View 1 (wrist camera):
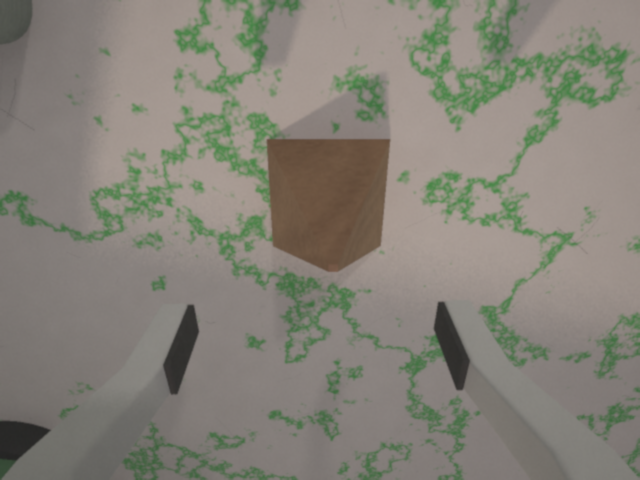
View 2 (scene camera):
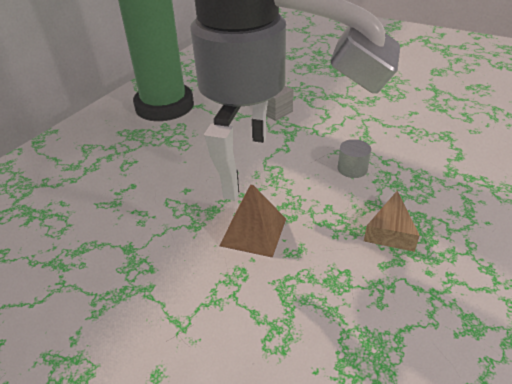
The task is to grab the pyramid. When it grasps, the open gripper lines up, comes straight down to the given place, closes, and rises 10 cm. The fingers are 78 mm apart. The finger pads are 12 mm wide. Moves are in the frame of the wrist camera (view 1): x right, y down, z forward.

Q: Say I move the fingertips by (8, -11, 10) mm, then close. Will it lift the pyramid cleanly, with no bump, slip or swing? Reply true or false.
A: false
